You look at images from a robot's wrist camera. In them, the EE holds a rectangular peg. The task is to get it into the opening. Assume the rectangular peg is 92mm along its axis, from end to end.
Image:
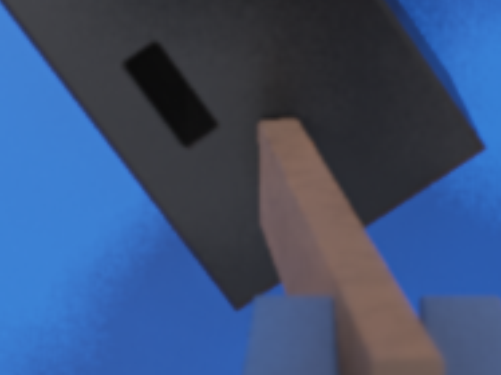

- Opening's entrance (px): (170, 96)
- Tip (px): (279, 173)
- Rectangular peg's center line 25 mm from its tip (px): (302, 221)
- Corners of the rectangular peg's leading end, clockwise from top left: (258, 120), (299, 119), (300, 225), (260, 226)
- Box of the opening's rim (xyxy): [121, 41, 219, 150]
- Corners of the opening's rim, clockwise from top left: (121, 65), (155, 41), (219, 127), (185, 150)
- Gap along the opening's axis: 6.9 mm
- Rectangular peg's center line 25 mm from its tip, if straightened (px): (289, 249)
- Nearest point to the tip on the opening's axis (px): (169, 112)
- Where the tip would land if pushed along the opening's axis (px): (277, 155)
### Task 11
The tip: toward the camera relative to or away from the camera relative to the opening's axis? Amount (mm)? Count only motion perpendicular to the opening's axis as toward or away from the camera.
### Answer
Away, 8.3 mm
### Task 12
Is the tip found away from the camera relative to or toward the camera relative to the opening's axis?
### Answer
Away
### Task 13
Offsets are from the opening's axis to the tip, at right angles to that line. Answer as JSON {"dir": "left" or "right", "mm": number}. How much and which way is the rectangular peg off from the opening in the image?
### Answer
{"dir": "right", "mm": 13.2}
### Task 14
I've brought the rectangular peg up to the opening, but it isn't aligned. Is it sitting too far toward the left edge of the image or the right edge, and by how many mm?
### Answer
The right edge, 13.2 mm
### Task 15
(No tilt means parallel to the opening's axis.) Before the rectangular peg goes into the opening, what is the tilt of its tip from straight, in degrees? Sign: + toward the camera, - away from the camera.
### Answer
-7°
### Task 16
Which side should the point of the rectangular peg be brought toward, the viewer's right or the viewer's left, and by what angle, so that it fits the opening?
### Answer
The viewer's right, 3°
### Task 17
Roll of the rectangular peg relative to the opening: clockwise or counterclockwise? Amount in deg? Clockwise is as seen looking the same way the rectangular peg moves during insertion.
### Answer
Clockwise, 34 deg
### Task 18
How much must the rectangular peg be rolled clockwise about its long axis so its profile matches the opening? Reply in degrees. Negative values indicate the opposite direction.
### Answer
-34
